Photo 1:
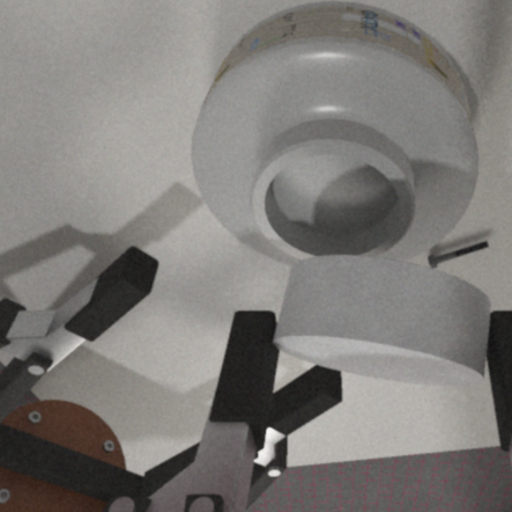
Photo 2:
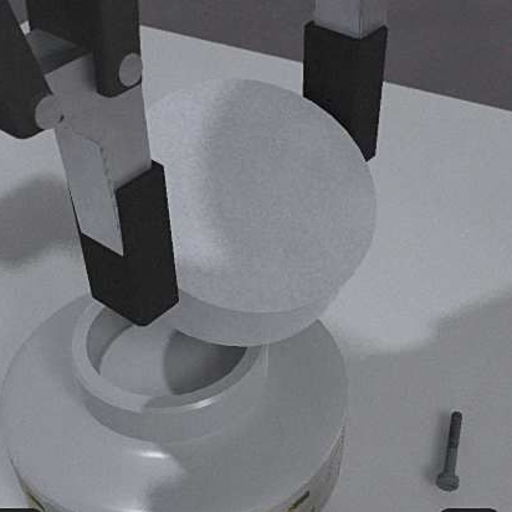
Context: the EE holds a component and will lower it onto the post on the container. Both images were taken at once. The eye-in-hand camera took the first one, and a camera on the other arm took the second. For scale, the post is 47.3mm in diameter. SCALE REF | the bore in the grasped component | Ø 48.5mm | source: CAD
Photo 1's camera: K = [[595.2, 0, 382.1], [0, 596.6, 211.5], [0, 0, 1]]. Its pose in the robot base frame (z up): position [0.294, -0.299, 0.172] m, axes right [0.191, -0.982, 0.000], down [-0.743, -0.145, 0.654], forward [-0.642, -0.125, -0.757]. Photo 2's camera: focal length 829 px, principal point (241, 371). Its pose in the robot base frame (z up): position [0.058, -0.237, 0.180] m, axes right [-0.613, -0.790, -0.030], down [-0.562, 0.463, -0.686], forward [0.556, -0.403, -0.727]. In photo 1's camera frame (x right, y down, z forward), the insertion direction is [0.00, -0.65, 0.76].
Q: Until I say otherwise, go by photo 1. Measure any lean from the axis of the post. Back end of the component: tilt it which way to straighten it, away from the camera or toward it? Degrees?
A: Toward the camera, 26°

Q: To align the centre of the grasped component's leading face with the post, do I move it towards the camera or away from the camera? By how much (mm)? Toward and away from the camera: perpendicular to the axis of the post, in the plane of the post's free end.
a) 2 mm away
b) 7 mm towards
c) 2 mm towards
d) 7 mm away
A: b

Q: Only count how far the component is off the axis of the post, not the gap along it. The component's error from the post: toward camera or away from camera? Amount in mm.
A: Away from camera, 7 mm.

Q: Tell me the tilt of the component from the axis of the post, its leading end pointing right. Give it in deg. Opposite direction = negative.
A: 8

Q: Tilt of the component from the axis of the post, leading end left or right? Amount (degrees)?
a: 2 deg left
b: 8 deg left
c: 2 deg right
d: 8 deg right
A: d
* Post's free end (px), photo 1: (332, 210)
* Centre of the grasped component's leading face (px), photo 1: (389, 291)
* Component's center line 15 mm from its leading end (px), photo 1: (379, 348)
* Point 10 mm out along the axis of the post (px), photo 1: (330, 234)
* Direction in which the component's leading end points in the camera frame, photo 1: [0.17, -0.91, 0.39]
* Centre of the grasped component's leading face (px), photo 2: (233, 234)
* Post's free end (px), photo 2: (168, 335)
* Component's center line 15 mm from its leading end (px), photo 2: (246, 200)
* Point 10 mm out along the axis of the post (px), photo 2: (163, 304)
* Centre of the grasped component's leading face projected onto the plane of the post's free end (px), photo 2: (236, 313)
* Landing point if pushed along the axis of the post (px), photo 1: (388, 230)
